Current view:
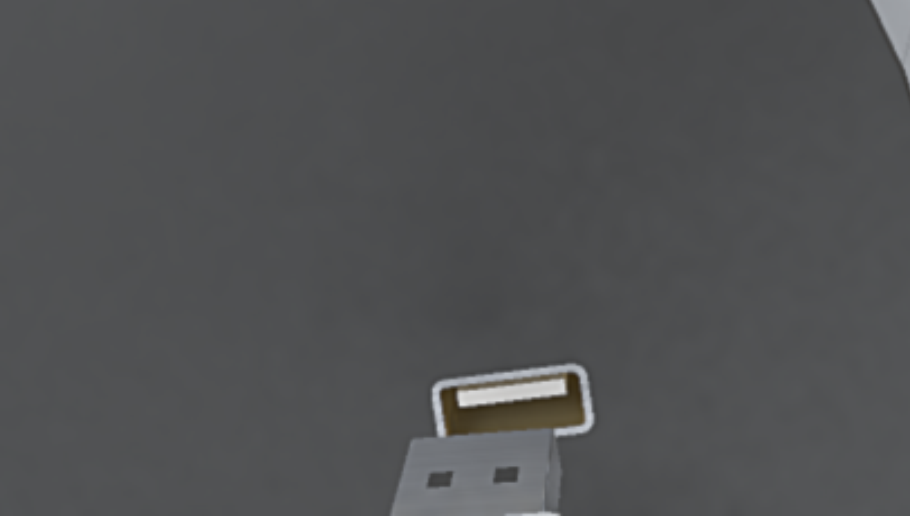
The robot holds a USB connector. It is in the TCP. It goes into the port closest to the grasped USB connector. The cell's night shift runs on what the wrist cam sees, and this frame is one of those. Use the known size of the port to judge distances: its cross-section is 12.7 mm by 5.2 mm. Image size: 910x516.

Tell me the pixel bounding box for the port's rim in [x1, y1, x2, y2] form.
[437, 370, 587, 442]
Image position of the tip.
(486,454)
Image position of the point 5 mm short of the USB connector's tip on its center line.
(478,495)
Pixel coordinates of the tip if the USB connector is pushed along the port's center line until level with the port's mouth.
(493,407)
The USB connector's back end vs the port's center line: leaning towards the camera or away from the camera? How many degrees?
away, 9.5 degrees
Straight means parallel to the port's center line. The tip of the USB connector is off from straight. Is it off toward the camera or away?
toward
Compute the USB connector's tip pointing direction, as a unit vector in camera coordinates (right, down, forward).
[0.08, -0.29, 0.96]
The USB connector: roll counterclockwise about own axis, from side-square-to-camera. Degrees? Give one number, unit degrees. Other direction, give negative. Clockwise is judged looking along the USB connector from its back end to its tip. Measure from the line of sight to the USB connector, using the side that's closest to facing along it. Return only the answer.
18.4
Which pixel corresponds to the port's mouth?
(512,406)
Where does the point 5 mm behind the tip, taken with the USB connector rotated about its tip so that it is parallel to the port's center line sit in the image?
(482,486)
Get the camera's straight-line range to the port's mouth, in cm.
12.2 cm
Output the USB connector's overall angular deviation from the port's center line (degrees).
9.7 degrees
